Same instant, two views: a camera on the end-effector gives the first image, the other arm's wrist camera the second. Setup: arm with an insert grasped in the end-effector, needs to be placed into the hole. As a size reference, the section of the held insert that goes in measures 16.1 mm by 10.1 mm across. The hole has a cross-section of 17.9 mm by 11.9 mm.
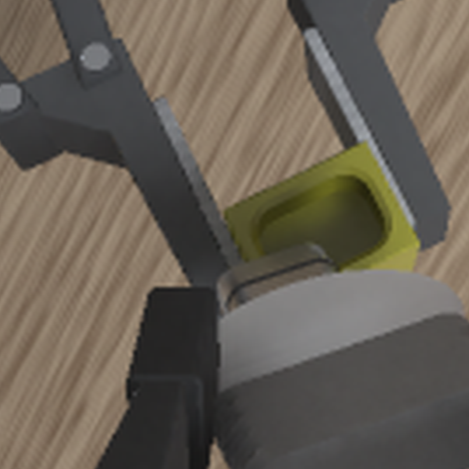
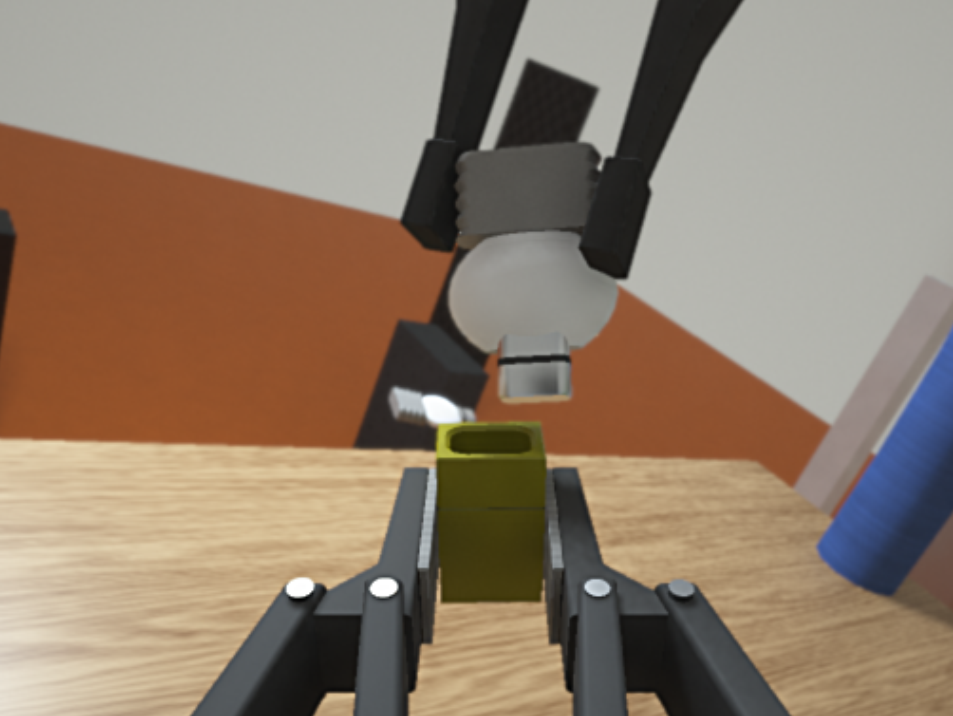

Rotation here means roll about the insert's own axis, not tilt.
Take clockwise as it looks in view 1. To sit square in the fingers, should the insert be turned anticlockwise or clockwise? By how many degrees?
clockwise, 14.0 degrees

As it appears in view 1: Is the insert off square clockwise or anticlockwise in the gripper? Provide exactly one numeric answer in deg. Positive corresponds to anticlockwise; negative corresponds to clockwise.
14.0

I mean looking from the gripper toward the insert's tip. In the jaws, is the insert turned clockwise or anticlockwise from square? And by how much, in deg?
anticlockwise, 14.0 degrees
